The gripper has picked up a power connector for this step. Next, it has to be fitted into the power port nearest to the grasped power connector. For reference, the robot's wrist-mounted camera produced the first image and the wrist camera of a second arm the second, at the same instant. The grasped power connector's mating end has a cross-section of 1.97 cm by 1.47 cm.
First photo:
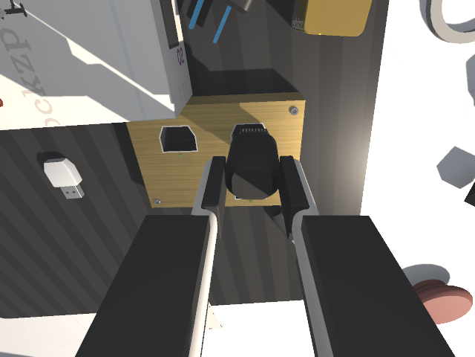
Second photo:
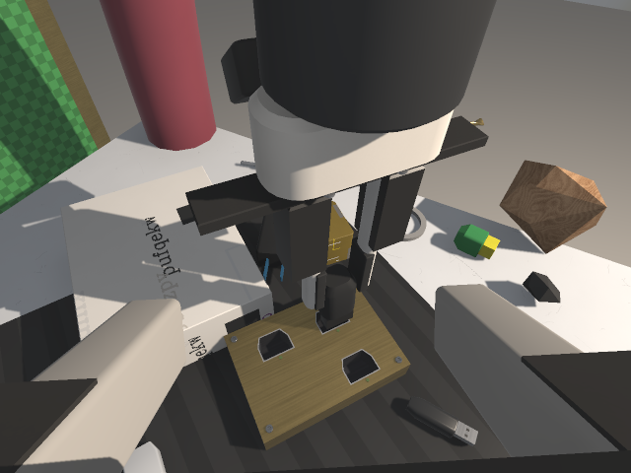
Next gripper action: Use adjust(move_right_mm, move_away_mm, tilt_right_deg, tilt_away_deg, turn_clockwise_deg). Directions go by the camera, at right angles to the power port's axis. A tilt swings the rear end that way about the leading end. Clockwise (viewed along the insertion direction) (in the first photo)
adjust(-2.5, -1.0, 2, 2, -1)
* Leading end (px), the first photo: (254, 141)
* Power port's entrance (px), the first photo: (249, 136)
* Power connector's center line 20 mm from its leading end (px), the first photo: (253, 156)
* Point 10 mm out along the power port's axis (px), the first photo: (249, 144)
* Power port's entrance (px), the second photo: (330, 317)
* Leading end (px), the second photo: (334, 314)
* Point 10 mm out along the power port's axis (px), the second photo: (331, 310)
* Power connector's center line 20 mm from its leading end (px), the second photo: (335, 299)
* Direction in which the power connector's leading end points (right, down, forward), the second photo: [0.03, 0.67, 0.74]
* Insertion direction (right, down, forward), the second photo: [-0.02, 0.66, 0.75]
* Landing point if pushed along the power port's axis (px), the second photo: (334, 317)
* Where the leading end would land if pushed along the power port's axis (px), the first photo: (253, 138)
